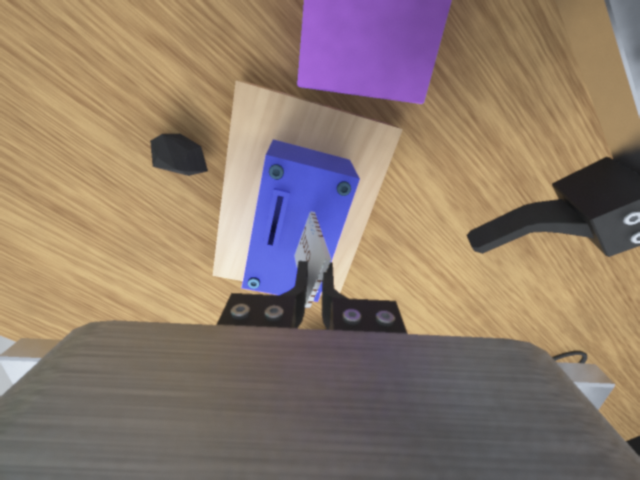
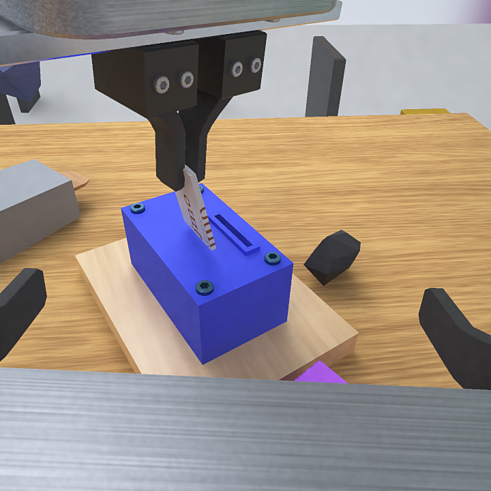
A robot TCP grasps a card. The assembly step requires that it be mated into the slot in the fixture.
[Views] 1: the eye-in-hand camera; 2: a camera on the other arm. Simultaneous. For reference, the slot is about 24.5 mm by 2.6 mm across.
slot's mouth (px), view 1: (275, 221)
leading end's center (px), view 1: (304, 234)
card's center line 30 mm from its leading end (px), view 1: (316, 281)
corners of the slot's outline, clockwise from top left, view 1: (277, 195), (283, 196), (272, 245), (267, 244)
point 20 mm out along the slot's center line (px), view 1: (270, 244)
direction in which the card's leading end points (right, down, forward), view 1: [-0.19, -0.58, 0.79]
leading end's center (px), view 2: (199, 234)
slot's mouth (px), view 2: (232, 229)
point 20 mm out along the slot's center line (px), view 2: (232, 185)
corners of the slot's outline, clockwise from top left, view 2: (214, 215), (219, 213), (253, 244), (247, 247)
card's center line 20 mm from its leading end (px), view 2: (186, 190)
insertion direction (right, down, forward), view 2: [-0.01, 0.78, 0.62]
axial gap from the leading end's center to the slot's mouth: 1.8 mm
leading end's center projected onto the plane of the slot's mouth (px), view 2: (199, 238)
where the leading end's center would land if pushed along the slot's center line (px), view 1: (304, 232)
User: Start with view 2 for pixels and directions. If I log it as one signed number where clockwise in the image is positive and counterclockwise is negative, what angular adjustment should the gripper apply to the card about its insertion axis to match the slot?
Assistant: -3.0°
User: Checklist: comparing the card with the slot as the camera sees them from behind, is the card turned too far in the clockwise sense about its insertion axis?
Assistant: Yes
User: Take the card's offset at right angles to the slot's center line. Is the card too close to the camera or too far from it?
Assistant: Too close
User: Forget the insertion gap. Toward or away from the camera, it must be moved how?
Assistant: Away from the camera
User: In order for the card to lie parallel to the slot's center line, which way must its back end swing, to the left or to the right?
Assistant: right
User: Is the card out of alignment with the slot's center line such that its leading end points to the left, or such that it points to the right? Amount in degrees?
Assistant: right, 10.6 degrees
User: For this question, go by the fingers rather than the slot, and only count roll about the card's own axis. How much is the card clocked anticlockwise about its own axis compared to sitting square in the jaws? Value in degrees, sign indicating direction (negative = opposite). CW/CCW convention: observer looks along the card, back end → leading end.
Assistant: -16.3
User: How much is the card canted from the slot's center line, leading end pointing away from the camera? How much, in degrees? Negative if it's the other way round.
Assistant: +1.4
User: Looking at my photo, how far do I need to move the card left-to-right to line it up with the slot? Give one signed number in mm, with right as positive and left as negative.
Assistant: +12.8 mm
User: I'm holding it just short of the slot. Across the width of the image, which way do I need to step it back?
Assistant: To the right.
